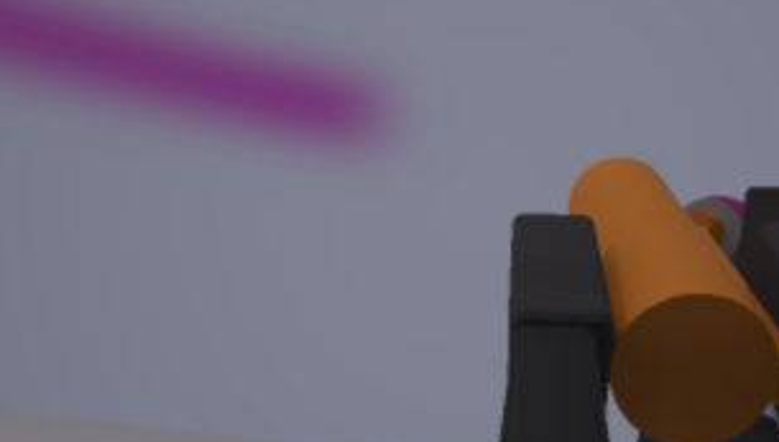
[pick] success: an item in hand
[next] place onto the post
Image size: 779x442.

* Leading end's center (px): x=618, y=205
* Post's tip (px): x=698, y=221
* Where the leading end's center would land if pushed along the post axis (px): x=631, y=216
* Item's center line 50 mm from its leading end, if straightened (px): x=496, y=104
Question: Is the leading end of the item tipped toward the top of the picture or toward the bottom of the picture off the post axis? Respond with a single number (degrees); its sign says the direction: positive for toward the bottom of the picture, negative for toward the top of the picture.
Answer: -27
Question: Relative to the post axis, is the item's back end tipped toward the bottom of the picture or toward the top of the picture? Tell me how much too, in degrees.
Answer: Down, 27°
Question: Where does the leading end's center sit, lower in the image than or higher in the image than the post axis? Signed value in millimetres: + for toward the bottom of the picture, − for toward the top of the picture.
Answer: -1.5
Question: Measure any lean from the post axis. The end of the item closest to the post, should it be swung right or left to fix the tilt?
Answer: It should be swung right.
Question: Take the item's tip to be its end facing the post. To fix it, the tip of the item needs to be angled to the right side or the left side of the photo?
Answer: It needs to be angled to the right side.
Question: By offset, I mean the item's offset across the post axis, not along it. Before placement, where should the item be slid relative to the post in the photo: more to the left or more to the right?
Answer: It should be slid more to the right.
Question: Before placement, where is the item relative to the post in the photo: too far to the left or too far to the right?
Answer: It's too far to the left.
